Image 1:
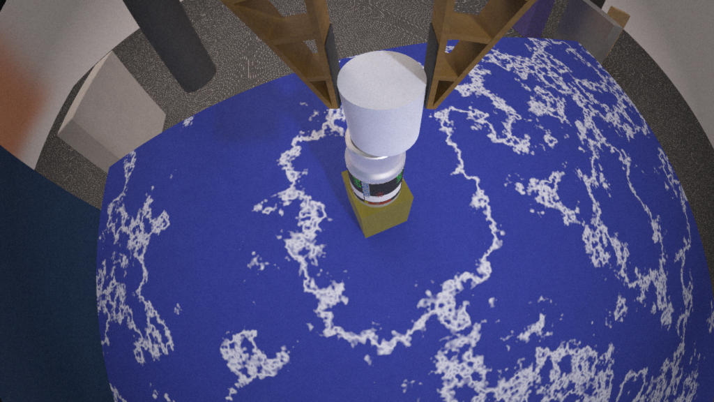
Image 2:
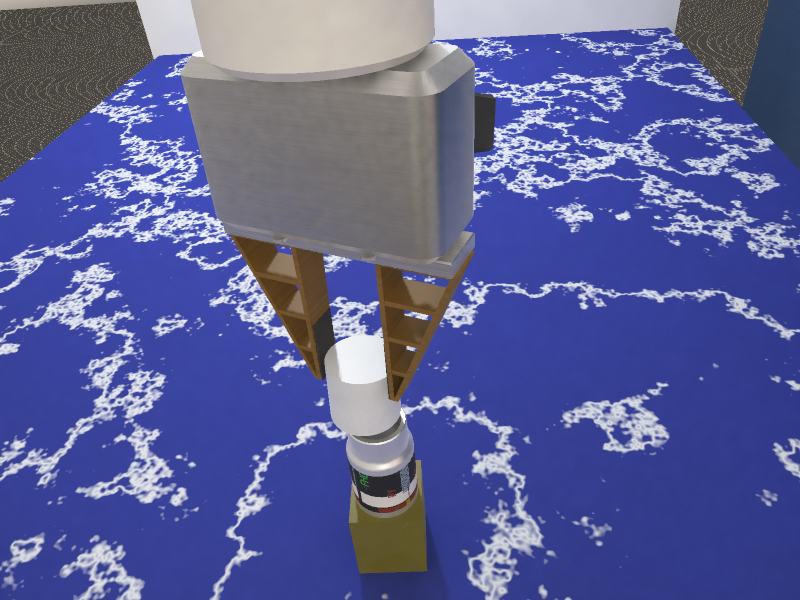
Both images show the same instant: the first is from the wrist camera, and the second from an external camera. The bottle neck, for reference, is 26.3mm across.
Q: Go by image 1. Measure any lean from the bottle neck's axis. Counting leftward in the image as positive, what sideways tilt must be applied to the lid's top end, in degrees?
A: -2°
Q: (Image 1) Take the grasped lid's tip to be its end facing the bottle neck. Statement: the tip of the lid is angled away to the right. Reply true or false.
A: true
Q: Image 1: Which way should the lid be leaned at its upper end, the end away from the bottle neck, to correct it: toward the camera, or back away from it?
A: Back away from it
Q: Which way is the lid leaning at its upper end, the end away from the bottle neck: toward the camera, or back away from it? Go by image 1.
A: Toward the camera
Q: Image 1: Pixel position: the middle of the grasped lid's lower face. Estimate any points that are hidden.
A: (384, 126)
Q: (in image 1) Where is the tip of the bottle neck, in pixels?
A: (374, 134)
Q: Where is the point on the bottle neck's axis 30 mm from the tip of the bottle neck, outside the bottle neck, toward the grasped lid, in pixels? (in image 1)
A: (371, 82)
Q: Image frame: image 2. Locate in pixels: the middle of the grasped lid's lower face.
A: (365, 410)
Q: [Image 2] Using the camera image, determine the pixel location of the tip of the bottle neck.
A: (376, 420)
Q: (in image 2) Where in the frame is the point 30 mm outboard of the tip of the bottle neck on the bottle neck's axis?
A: (368, 370)
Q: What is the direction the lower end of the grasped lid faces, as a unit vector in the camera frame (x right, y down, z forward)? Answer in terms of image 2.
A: [0.02, 0.82, 0.58]
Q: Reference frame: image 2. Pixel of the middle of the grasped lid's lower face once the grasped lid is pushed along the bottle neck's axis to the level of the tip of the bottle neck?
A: (367, 417)
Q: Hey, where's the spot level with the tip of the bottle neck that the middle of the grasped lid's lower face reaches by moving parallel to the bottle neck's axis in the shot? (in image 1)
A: (384, 133)
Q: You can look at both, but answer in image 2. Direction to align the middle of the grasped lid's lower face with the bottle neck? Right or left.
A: right
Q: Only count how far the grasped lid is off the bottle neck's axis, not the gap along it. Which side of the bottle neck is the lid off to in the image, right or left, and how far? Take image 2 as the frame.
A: Left, 3.7 mm
